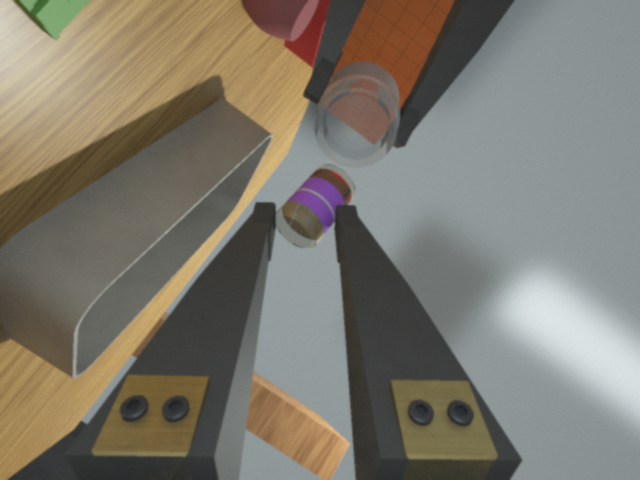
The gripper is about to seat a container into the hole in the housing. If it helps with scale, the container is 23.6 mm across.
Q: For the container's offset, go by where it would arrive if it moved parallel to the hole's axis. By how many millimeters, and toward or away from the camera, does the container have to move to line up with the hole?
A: 24.1 mm toward the camera.

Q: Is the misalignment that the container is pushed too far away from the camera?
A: Yes

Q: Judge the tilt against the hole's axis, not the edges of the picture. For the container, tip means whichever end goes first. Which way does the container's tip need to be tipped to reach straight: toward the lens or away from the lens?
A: Away from the lens, by 16.6°.

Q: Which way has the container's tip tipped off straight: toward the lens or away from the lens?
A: Toward the lens, by 16.6°.

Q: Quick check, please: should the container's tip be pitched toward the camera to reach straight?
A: No

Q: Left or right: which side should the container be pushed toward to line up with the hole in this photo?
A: right

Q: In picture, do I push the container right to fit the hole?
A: Yes

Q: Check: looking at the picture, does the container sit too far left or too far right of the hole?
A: Too far left

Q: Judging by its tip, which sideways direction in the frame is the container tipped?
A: Right

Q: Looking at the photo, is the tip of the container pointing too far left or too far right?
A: It's pointing too far right.

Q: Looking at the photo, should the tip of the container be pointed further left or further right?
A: It should be pointed further left.
